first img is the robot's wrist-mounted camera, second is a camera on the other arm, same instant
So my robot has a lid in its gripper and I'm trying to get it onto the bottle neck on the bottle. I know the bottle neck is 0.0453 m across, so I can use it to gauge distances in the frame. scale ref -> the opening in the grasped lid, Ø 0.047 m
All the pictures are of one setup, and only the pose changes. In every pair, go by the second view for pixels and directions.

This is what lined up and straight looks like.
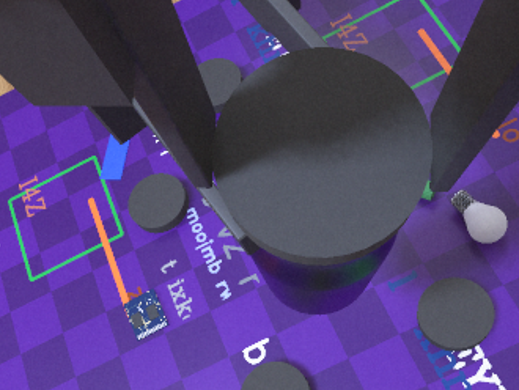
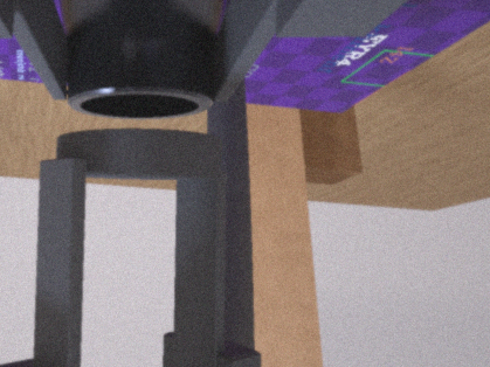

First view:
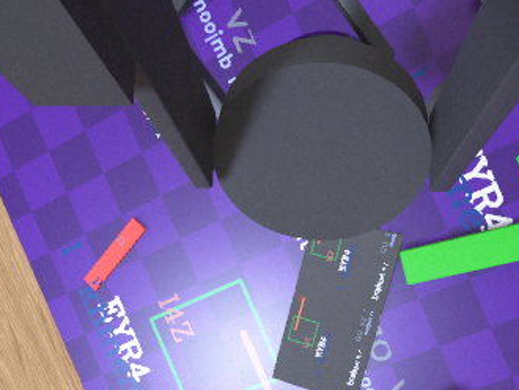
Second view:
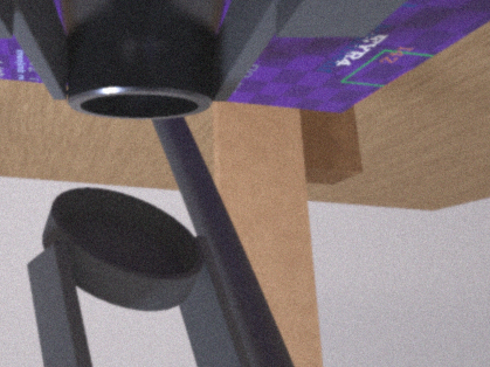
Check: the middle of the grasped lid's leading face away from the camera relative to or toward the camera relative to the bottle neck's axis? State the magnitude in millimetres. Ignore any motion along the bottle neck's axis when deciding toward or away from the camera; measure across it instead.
Away, 3 mm

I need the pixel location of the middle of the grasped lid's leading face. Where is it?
(128, 227)

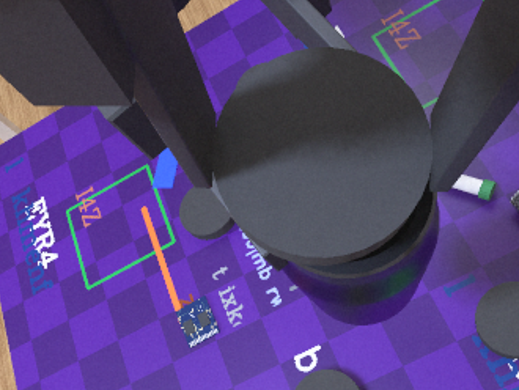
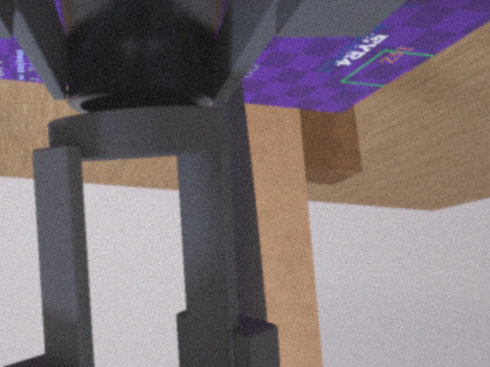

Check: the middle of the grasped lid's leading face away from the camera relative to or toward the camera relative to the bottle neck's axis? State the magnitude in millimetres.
Toward, 8 mm

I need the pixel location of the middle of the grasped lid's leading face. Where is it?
(132, 119)

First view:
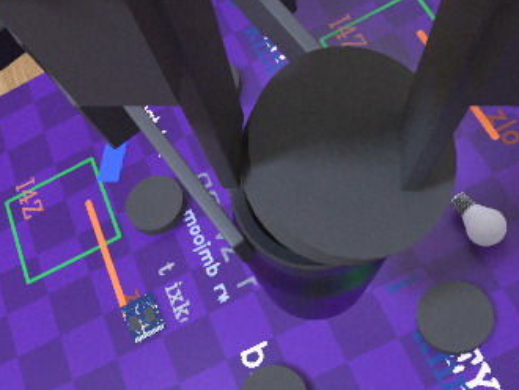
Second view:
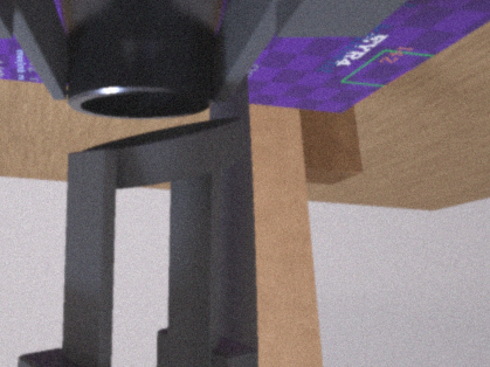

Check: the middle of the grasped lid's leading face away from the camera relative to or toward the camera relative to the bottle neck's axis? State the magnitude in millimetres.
Away, 2 mm

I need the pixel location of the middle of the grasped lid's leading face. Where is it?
(158, 134)

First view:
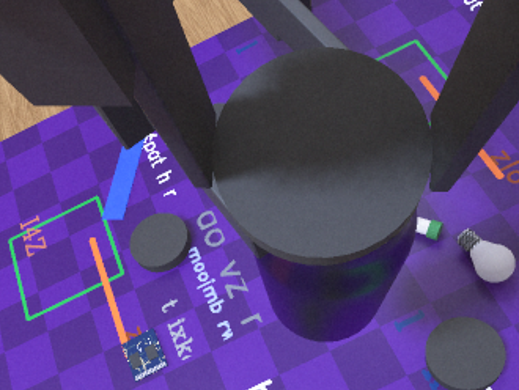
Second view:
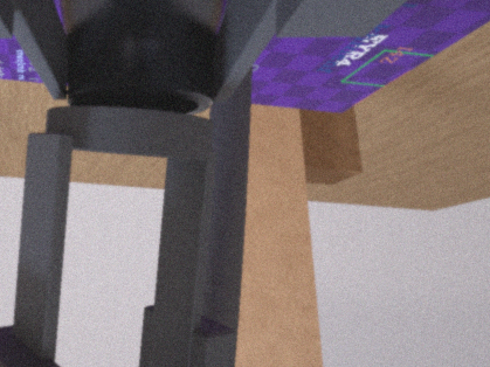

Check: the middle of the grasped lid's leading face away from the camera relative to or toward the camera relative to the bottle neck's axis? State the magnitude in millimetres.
Toward, 2 mm

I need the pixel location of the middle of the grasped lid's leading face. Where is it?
(128, 117)

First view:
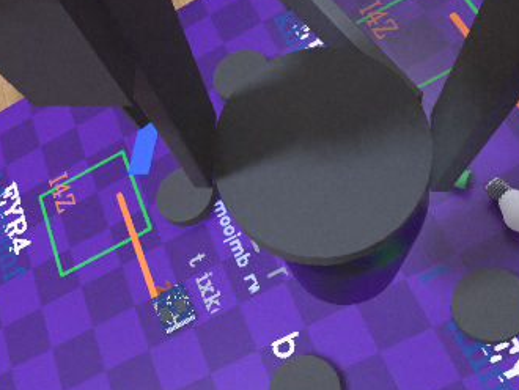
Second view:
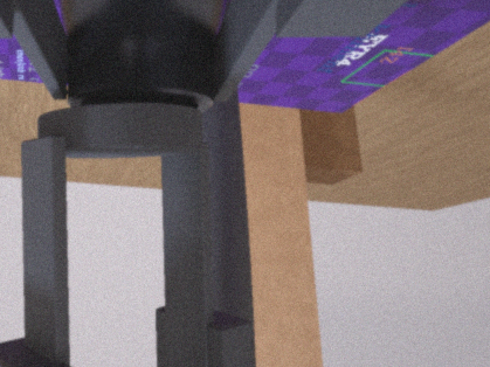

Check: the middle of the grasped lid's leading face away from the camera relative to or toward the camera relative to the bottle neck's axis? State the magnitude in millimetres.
Toward, 1 mm

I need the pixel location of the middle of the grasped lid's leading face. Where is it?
(118, 117)
